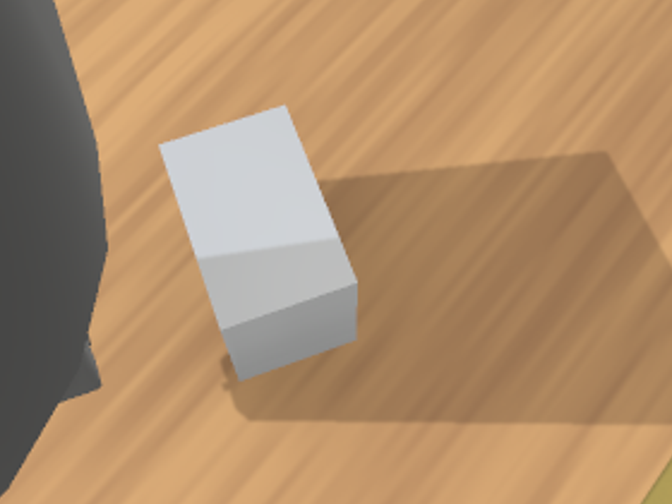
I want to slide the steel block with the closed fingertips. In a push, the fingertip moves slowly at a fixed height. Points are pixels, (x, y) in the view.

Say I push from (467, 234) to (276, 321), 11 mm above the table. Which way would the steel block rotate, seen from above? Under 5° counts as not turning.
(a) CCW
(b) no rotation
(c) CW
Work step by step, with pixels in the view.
In the view, it goes mostly left.
The center of mass is at (261, 247). Projected to the push's height, it's at (263, 257).
The push's line passes below the center of mass.
Pushing left, below the center of mass, turns it clockwise.
Answer: c
